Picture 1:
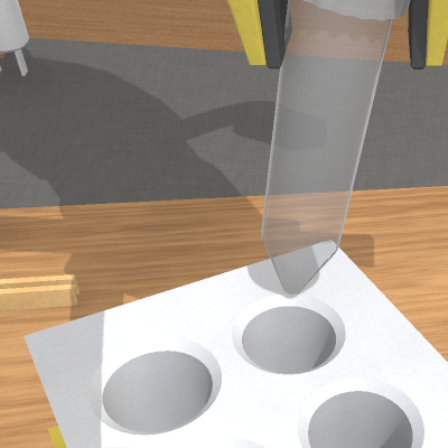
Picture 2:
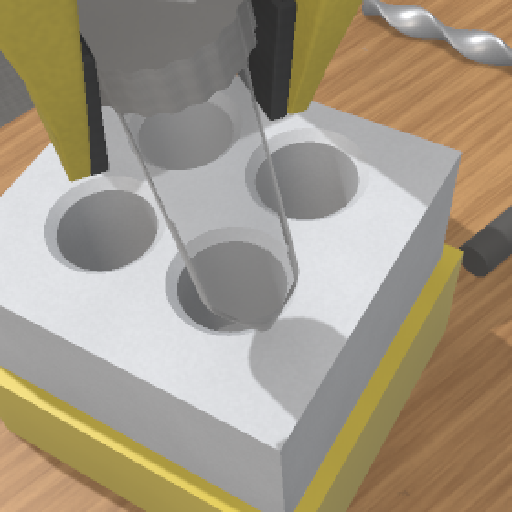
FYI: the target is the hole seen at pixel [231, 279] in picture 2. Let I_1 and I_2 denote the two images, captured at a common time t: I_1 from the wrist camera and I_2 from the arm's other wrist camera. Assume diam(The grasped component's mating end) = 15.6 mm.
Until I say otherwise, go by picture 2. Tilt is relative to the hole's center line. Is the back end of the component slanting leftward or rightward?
It slants leftward.
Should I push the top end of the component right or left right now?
Right
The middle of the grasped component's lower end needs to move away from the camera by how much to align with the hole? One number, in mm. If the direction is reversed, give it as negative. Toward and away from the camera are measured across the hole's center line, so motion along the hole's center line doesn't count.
10.5
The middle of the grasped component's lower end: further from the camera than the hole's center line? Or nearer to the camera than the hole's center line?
nearer
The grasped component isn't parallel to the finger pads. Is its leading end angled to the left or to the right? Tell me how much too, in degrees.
right, 14 degrees
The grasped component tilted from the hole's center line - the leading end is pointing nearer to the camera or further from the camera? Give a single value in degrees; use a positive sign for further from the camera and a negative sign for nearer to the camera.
2
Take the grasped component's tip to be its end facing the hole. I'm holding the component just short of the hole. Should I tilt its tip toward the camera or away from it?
Toward the camera.
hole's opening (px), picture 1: (289, 331)
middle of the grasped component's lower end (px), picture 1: (291, 288)
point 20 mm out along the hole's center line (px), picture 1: (289, 255)
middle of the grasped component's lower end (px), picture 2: (262, 321)
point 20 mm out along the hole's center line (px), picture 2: (220, 204)
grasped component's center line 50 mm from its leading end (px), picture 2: (189, 112)
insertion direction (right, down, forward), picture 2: [0.12, 0.56, 0.82]
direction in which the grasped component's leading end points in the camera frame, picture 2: [0.24, 0.51, 0.83]
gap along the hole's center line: 1.8 mm
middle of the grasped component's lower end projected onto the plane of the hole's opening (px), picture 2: (263, 327)
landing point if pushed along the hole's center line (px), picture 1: (292, 294)
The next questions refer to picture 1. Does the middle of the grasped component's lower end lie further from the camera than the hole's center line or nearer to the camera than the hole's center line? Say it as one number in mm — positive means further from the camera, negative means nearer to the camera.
11.4
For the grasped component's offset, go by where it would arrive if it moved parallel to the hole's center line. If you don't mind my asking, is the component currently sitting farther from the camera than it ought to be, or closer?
farther
